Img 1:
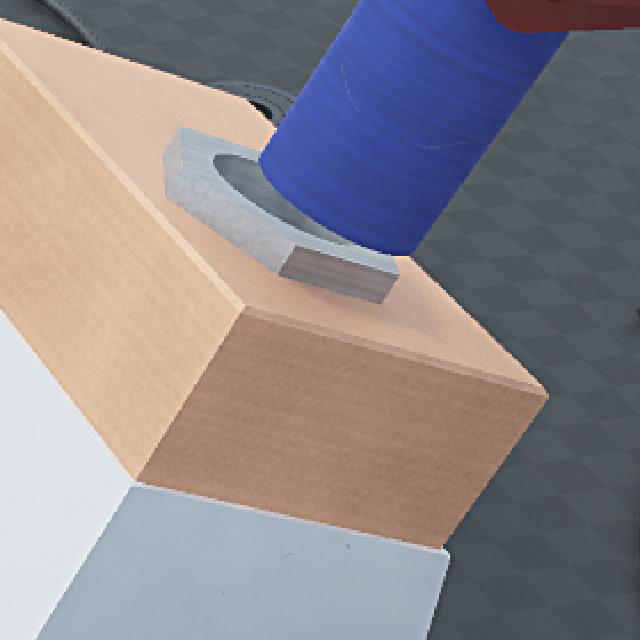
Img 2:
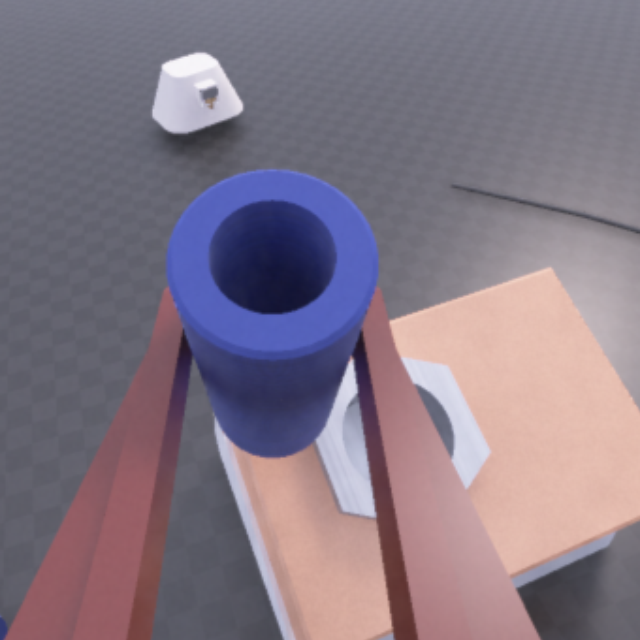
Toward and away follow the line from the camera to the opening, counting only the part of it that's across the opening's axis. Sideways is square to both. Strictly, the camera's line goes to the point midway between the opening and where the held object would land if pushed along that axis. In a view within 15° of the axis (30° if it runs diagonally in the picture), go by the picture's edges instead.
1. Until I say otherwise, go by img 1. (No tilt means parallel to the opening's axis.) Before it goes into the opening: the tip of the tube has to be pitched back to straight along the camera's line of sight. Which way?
Toward the lens
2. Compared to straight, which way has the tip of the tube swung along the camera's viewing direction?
Away from the camera
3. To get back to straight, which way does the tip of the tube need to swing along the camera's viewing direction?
Toward the camera
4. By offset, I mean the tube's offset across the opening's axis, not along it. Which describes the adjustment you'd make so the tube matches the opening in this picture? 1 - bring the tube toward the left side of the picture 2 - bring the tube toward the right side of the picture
1
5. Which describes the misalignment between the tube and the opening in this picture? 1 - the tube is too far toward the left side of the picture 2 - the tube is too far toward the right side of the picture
2
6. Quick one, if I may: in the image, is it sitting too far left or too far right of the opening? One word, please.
right
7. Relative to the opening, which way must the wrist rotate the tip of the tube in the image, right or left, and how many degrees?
Right, 2 degrees
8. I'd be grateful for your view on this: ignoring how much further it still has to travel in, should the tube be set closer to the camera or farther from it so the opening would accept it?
farther
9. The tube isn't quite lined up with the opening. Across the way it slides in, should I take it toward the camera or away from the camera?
away
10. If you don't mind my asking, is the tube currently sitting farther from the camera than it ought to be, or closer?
closer
